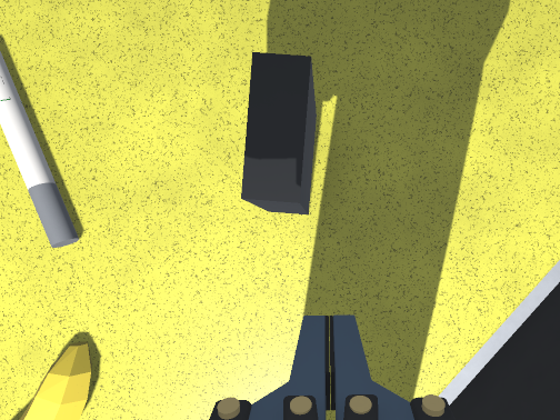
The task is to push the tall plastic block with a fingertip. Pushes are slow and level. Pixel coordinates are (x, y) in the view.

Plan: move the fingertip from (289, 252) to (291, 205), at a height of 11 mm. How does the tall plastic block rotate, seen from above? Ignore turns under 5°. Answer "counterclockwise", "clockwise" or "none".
none
